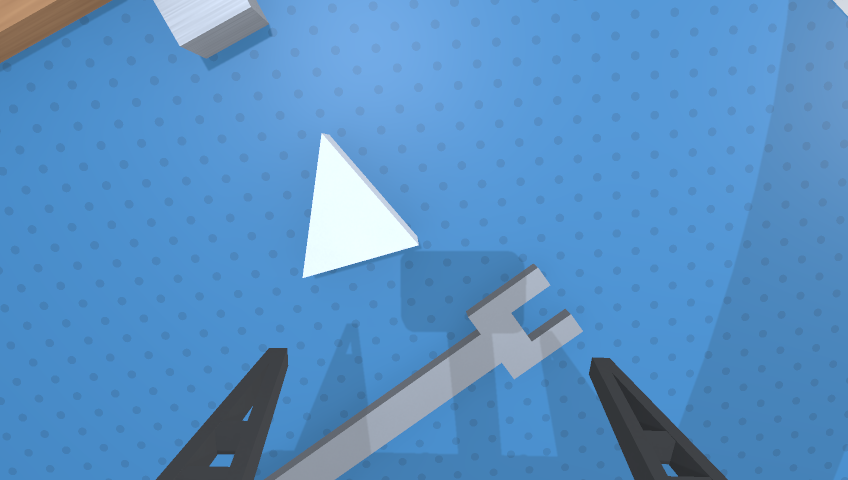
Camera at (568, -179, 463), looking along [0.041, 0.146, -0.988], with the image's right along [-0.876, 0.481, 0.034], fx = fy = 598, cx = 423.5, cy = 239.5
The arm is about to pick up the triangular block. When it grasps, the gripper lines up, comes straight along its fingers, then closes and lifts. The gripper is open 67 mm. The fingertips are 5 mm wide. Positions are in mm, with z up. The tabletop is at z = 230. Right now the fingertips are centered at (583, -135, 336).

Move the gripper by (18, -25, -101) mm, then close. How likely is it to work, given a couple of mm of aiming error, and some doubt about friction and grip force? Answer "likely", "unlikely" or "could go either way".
likely

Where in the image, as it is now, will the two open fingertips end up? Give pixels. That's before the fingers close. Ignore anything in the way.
(263, 232) and (438, 239)

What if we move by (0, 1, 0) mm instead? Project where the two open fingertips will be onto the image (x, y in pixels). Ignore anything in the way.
(290, 361) and (592, 370)

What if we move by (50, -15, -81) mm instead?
(188, 310) and (378, 316)
